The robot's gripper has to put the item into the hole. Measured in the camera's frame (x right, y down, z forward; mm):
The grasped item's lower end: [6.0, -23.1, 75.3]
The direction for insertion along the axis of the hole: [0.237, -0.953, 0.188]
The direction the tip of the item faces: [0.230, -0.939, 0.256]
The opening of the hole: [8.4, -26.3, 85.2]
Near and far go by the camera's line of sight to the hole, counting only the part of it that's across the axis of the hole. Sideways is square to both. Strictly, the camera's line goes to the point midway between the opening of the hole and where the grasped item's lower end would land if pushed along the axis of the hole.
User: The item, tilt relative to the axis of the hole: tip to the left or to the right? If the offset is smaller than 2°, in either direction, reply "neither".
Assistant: neither
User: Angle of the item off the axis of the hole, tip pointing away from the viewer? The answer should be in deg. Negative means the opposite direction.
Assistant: 4
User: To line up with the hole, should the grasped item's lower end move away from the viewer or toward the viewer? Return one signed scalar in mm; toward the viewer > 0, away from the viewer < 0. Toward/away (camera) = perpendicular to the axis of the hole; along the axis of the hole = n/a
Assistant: -9.1
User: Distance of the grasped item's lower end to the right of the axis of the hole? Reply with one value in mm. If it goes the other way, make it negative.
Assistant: -1.5
